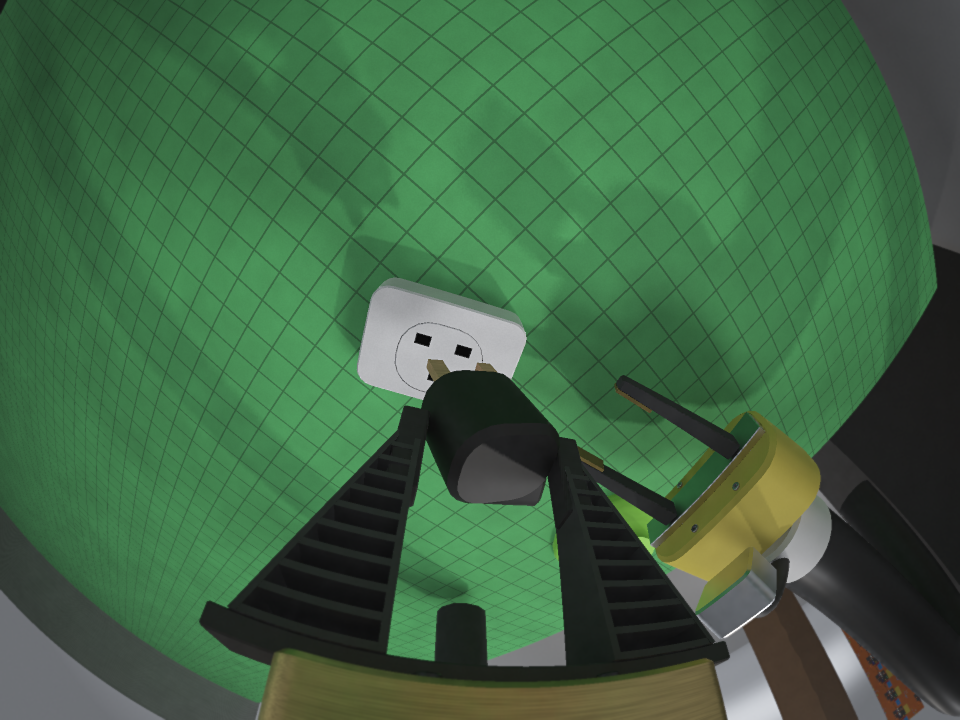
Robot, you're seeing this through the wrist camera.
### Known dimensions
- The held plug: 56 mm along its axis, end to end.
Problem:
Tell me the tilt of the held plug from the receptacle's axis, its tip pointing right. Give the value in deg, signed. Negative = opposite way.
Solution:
-21
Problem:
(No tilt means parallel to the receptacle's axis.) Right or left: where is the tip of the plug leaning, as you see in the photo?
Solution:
left
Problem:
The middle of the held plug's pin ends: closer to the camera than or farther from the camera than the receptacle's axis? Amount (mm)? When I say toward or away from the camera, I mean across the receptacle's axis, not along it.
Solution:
closer, 8 mm
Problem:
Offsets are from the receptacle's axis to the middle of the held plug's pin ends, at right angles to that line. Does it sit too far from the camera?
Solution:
No.
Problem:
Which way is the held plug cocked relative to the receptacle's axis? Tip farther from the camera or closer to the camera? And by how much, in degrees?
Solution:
0 degrees
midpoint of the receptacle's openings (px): [438, 361]
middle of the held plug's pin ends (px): [453, 384]
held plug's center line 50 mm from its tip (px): [501, 458]
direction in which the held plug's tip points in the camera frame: [-0.37, -0.44, 0.82]
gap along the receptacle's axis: 39 mm
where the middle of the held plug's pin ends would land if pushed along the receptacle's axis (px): [456, 349]
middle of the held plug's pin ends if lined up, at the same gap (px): [431, 397]
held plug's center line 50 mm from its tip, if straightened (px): [447, 458]
